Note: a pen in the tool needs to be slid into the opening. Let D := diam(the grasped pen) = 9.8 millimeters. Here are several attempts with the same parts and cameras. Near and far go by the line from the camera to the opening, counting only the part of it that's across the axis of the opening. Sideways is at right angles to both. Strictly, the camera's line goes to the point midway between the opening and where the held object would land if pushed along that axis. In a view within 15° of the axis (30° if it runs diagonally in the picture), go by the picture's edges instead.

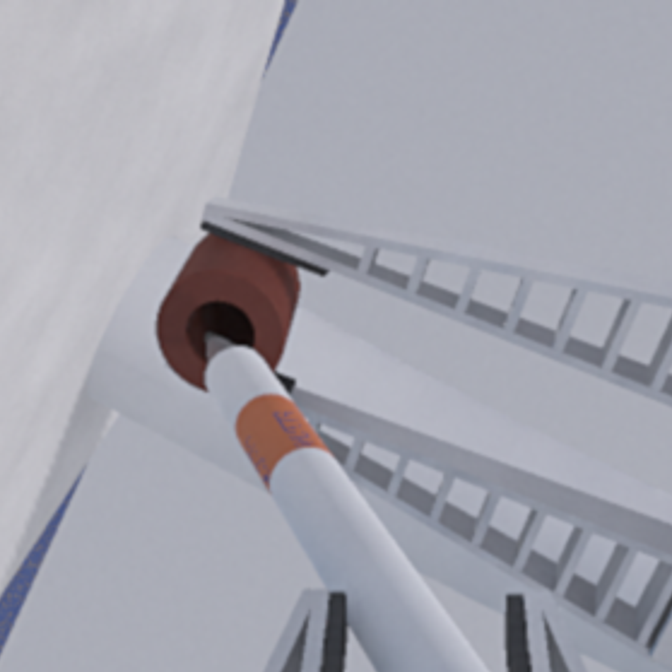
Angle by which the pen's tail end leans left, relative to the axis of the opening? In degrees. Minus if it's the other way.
-20

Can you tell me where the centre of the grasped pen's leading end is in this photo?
(209, 335)

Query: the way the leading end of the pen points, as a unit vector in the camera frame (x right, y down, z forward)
[-0.35, -0.50, 0.79]

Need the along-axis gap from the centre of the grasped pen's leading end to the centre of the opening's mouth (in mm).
0

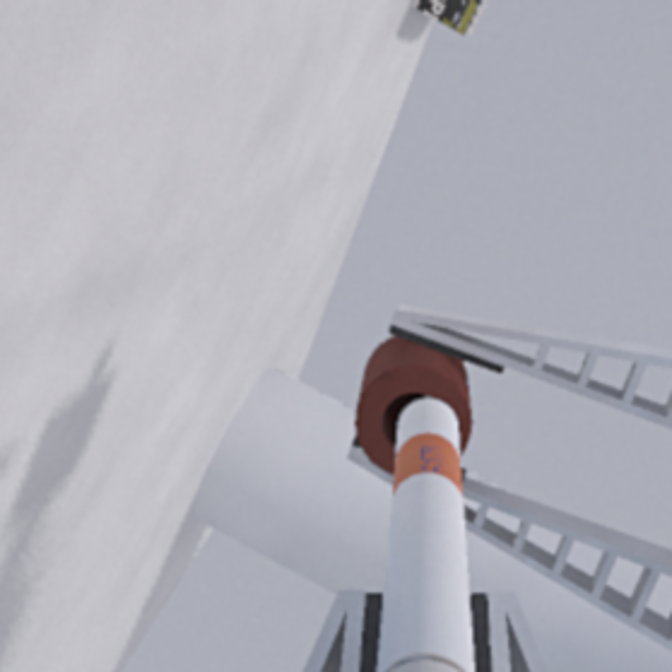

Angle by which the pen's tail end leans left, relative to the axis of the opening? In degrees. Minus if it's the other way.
0

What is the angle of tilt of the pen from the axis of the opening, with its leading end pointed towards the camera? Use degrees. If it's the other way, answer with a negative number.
0

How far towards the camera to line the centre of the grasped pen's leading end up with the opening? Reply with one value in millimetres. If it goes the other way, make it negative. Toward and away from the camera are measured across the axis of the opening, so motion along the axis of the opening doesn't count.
-7

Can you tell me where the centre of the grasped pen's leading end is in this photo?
(428, 397)

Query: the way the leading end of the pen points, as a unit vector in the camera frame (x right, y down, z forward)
[0.01, -0.40, 0.92]

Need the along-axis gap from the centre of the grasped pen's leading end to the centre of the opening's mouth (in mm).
8

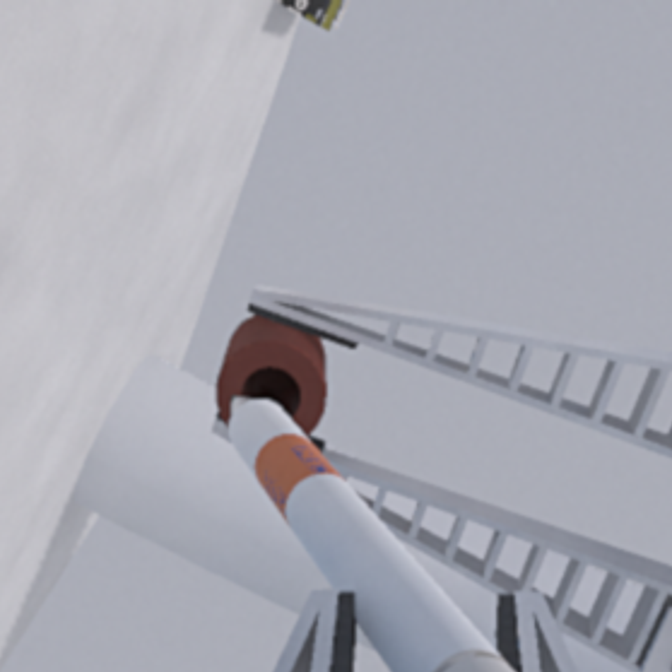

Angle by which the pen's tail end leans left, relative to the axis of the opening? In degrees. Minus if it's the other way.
-15

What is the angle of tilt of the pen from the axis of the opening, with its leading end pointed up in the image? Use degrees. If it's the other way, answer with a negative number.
+1

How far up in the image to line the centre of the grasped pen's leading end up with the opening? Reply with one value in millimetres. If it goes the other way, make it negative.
-8

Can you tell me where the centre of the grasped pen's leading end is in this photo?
(234, 397)

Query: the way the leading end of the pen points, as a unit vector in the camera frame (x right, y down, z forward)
[-0.33, -0.39, 0.86]

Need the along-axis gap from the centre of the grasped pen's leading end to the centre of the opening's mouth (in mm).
29

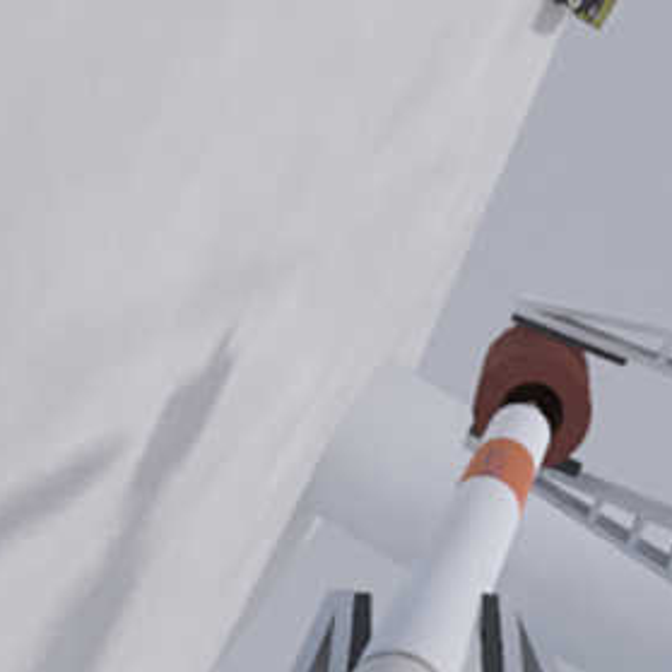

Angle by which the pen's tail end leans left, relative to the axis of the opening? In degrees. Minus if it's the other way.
+6

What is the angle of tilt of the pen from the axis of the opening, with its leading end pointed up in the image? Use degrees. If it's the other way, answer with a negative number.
0

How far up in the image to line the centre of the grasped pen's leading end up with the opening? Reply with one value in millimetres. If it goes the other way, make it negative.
-4

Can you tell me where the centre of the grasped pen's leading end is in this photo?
(532, 404)

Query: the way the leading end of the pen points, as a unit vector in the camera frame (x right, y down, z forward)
[0.20, -0.38, 0.90]

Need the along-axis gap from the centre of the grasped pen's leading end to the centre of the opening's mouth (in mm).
8

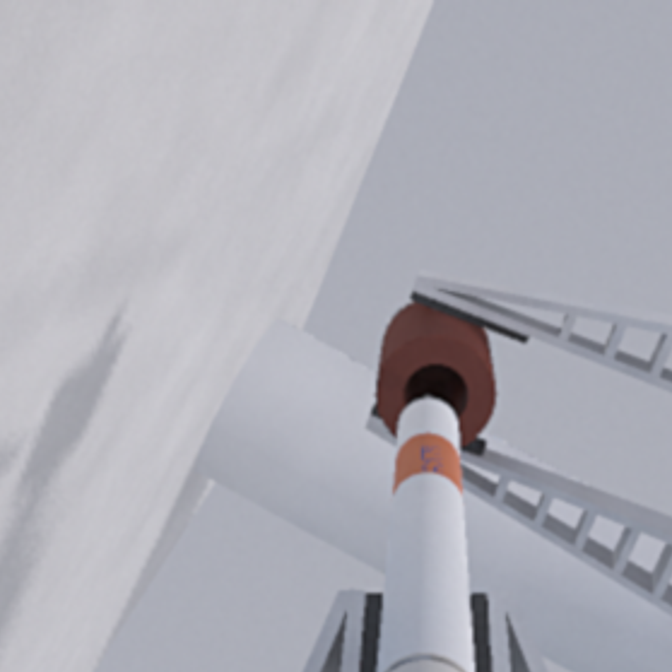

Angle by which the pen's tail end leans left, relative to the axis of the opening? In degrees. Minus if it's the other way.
0

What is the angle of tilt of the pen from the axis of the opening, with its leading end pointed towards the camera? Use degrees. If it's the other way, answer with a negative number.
-3

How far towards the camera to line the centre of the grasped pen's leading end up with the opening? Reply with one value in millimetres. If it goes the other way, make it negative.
-1

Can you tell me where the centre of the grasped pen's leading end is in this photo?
(428, 397)

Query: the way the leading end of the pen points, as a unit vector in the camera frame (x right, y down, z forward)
[0.01, -0.40, 0.92]

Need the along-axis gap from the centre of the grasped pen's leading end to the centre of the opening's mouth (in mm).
4

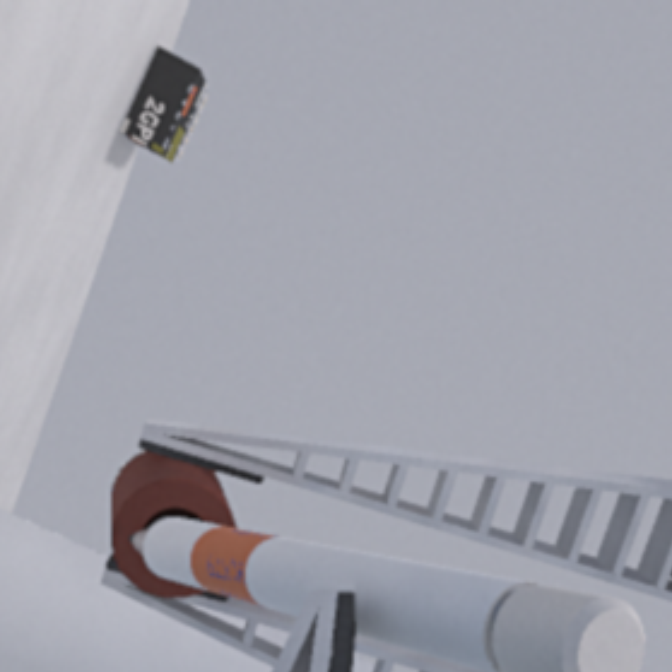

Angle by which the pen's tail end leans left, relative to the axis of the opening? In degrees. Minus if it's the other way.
-20

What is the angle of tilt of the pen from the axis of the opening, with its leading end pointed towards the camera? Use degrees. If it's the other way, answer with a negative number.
-8

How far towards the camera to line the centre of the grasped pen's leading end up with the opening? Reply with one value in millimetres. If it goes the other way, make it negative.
-2

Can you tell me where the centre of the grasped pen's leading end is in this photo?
(131, 538)

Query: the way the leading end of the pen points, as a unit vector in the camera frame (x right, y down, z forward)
[-0.54, -0.11, 0.84]

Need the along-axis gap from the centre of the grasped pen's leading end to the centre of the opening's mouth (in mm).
2

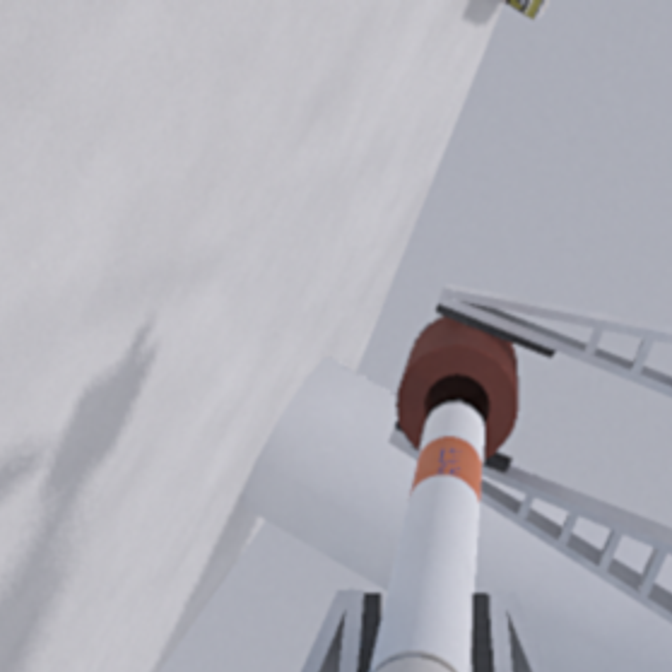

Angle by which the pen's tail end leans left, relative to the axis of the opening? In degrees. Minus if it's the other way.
0

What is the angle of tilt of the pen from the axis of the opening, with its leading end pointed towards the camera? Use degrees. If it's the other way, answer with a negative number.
0

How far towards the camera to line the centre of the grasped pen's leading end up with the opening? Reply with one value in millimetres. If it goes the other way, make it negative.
-1

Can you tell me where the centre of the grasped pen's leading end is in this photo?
(458, 402)

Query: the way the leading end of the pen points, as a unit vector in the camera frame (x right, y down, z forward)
[0.07, -0.39, 0.92]

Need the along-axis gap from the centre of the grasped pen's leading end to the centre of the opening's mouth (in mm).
0

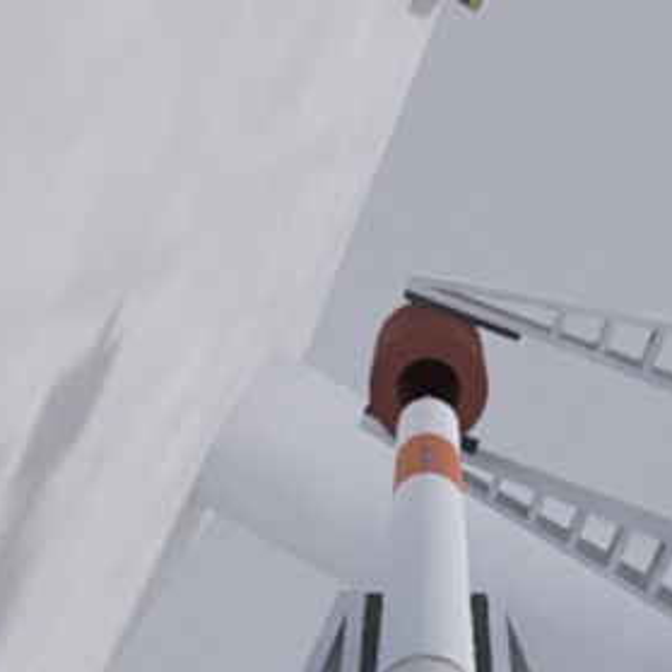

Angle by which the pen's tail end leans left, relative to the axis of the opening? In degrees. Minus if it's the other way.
0

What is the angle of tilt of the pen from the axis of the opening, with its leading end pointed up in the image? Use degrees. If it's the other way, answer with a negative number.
0

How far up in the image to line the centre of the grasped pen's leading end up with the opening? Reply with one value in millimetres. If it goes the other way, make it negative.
0

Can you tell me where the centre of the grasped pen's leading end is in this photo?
(428, 397)

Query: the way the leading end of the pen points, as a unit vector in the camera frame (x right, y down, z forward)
[0.01, -0.40, 0.92]

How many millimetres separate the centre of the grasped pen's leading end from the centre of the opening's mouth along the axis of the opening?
Can't tell exactly when looking along the axis: about 1 to 25 mm. A look from the side would settle it.
